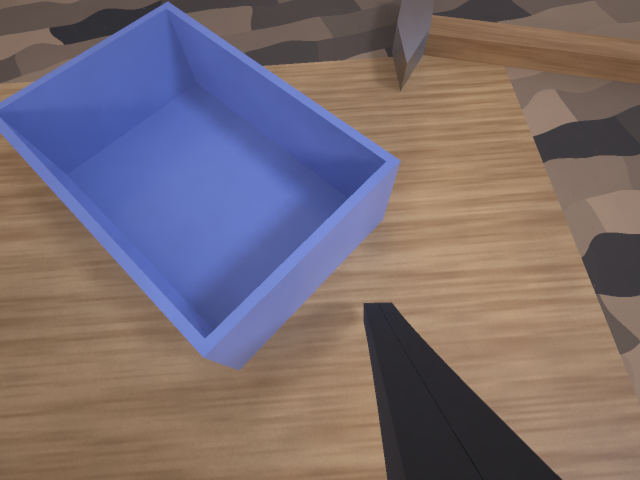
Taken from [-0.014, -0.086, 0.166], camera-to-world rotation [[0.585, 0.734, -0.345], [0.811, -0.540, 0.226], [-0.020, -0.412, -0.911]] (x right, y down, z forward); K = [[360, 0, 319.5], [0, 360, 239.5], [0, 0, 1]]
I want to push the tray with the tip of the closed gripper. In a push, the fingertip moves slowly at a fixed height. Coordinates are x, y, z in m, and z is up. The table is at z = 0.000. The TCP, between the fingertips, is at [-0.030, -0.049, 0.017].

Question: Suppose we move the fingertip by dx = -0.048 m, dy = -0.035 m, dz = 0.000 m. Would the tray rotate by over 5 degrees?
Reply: Yes.

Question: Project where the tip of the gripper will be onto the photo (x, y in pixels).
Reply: [246, 270]

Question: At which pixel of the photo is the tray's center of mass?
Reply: [205, 179]

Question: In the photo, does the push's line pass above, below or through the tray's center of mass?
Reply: Below it

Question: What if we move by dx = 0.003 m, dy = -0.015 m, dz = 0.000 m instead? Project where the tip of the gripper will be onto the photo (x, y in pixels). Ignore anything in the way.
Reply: [352, 337]

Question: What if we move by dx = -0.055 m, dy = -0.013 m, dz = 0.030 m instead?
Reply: [270, 197]

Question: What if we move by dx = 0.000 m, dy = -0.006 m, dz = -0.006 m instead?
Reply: [364, 322]
